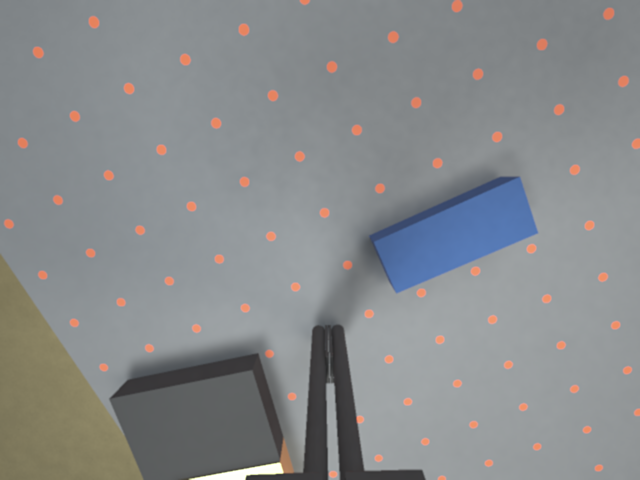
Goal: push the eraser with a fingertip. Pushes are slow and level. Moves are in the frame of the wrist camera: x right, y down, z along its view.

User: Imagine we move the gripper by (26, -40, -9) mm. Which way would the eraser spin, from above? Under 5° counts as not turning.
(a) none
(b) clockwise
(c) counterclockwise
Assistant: b

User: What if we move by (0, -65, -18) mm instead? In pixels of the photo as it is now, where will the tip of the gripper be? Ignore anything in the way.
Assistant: (329, 171)
